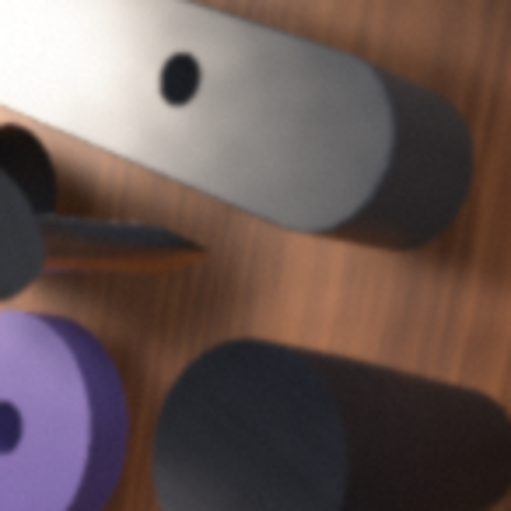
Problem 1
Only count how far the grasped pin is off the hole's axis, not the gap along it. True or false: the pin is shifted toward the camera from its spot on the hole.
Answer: True
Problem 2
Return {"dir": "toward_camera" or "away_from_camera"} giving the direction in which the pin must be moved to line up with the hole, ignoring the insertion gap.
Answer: {"dir": "away_from_camera"}
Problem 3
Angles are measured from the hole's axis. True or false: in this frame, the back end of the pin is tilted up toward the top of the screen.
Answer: False
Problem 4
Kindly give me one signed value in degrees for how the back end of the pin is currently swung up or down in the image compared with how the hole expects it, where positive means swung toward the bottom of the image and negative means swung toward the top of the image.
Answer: +5°
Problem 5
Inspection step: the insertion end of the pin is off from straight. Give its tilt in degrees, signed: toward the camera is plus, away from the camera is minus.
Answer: 4°
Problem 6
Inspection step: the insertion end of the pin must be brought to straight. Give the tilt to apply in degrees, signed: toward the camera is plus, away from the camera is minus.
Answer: -4°
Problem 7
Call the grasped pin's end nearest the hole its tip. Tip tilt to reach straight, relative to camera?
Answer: 4° away from the camera.
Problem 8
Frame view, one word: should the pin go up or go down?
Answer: up
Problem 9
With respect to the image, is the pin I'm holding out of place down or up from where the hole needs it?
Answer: down
